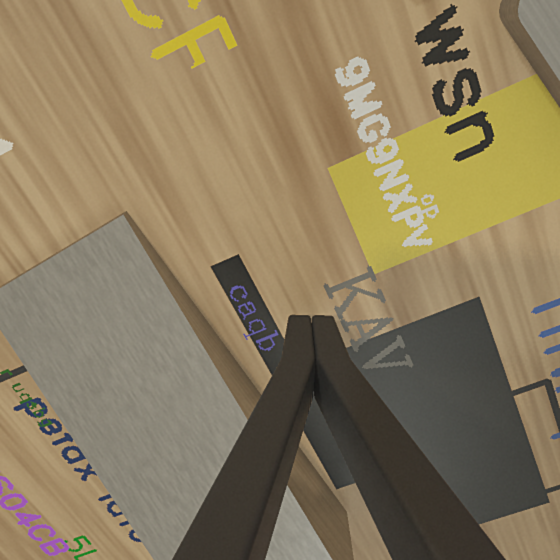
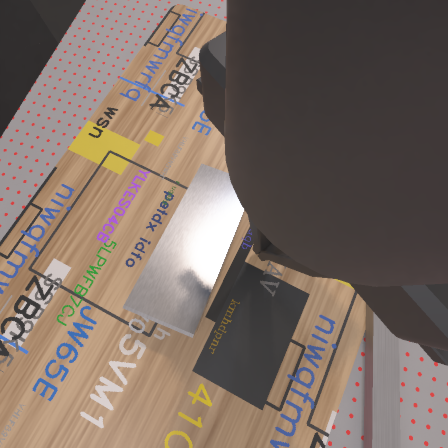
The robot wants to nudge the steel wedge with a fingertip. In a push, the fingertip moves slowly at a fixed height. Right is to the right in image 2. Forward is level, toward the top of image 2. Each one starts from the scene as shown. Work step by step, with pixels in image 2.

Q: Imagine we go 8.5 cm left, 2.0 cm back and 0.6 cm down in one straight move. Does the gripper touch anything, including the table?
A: Path of the gripper's tip: [263, 250] to [146, 278]
Height above the table: 0.8 cm to 0.1 cm
After 1.9 cm, a finger hits the steel wedge at [226, 251].
Answer: Yes

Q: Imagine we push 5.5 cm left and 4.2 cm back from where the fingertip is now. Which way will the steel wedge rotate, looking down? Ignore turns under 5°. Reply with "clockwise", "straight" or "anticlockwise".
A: Center of mass: [189, 259]
Path: [263, 250] to [185, 310]
Looking along the push, its line passes 2.6 cm left of the center of mass.
Pushing on the left turns it clockwise.
Answer: clockwise

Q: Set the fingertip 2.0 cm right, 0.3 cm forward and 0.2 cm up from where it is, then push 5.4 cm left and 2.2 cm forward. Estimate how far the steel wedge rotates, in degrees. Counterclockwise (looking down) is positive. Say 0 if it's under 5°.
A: Center of mass: [189, 259]
Path: [291, 246] to [217, 216]
Looking along the push, its line passes 3.7 cm right of the center of mass.
Pushing on the right turns it counterclockwise.
Answer: 20

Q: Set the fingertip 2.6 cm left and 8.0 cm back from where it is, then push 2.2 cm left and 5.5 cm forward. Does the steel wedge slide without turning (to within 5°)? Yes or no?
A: Center of mass: [189, 259]
Path: [228, 373] to [197, 286]
Looking along the push, its line passes 0.2 cm left of the center of mass.
The fingertip meets that side 47° from head-on, so it slides along it, and the force ends up left of the center of mass.
That turns it clockwise.
Answer: No

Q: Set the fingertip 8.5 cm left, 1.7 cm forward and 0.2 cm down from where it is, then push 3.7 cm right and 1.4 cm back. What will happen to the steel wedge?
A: Center of mass: [189, 259]
Path: [148, 227] to [196, 246]
Looking along the push, its line passes 1.1 cm left of the center of mass.
Pushing on the left turns it clockwise.
Answer: It slides, and turns clockwise by about 25° (seen from above).
